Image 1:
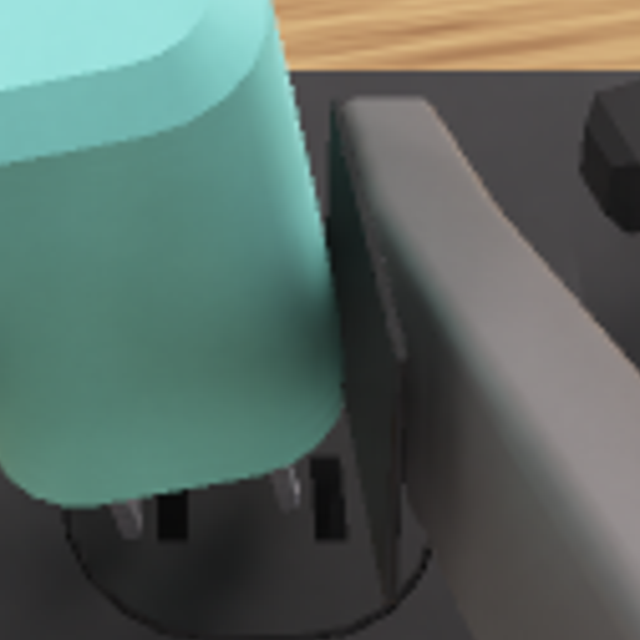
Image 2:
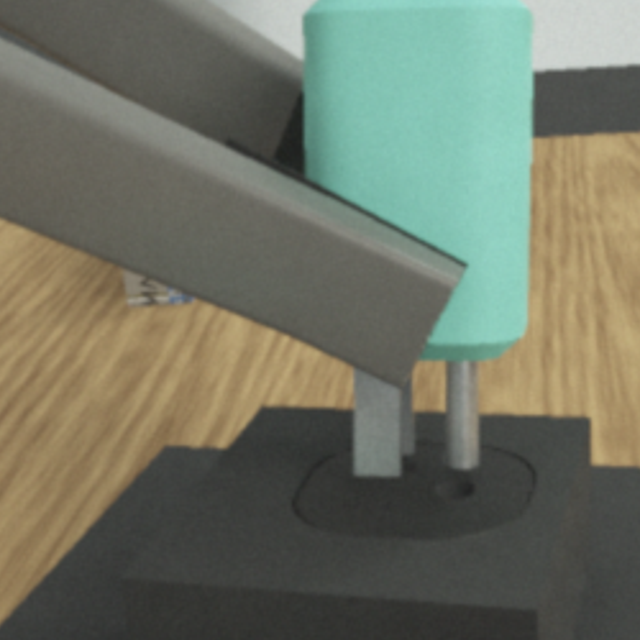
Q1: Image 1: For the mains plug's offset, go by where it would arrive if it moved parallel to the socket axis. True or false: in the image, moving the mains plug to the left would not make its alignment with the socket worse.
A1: False
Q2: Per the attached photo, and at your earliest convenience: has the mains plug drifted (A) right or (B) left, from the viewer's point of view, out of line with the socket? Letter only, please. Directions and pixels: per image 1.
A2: B
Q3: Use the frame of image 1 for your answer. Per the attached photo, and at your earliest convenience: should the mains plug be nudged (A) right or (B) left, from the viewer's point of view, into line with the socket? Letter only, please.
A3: A
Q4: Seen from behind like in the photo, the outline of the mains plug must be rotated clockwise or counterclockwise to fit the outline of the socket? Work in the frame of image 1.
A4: clockwise
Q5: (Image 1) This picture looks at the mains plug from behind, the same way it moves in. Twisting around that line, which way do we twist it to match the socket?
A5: Clockwise.
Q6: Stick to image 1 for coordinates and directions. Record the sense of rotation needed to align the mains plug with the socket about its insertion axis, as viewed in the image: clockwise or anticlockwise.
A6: clockwise
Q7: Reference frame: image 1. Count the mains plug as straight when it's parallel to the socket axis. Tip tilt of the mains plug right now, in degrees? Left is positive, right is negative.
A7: -11°
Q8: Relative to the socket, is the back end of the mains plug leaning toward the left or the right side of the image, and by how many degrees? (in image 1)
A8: Toward the left side, 11 degrees
